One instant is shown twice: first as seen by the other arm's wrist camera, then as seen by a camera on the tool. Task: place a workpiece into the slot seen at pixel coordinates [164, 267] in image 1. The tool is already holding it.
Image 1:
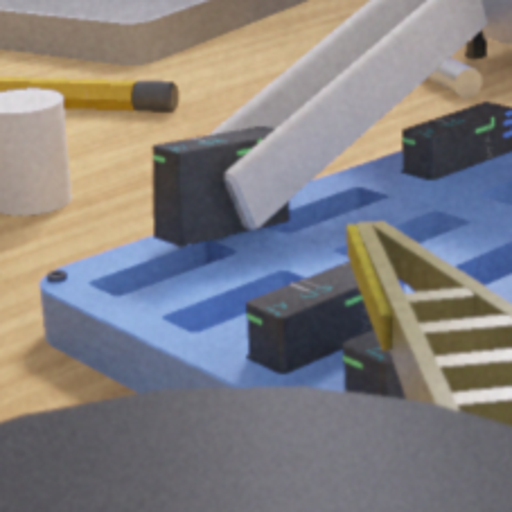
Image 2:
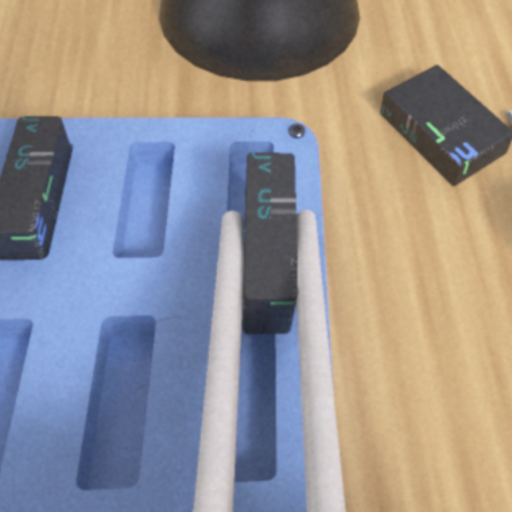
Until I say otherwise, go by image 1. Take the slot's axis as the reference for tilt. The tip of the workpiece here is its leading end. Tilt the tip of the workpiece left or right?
Right
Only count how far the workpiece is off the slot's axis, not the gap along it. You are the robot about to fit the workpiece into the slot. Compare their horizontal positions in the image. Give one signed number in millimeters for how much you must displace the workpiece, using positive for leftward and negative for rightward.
+13.2 mm
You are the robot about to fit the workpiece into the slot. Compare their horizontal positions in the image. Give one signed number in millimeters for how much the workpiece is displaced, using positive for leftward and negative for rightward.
-13.2 mm
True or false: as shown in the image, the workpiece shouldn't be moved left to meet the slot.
False
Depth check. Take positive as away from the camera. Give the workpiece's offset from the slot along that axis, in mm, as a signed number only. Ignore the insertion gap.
+15.0
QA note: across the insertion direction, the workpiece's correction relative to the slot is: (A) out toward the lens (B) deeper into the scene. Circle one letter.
A
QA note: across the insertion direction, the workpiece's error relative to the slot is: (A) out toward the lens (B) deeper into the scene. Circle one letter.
B
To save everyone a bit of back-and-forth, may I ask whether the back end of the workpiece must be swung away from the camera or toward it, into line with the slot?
Toward
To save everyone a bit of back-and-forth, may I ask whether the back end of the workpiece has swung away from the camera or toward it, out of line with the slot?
Away
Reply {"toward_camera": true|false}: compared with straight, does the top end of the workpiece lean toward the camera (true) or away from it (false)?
{"toward_camera": false}
